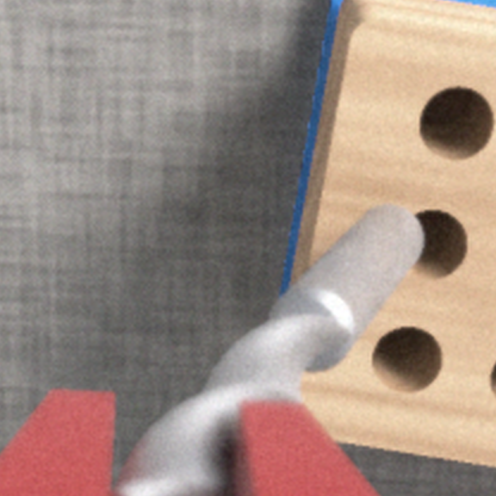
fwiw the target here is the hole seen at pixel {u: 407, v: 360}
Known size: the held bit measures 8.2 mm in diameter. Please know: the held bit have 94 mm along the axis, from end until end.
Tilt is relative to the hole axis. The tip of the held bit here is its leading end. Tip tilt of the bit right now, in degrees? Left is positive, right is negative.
-13°
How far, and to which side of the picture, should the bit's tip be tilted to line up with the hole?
13° to the left
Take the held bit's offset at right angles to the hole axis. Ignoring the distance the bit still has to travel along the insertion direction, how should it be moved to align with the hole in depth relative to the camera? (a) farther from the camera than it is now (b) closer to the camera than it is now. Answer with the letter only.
a
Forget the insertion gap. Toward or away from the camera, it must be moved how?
Away from the camera
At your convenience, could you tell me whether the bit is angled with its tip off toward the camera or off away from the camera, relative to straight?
Away
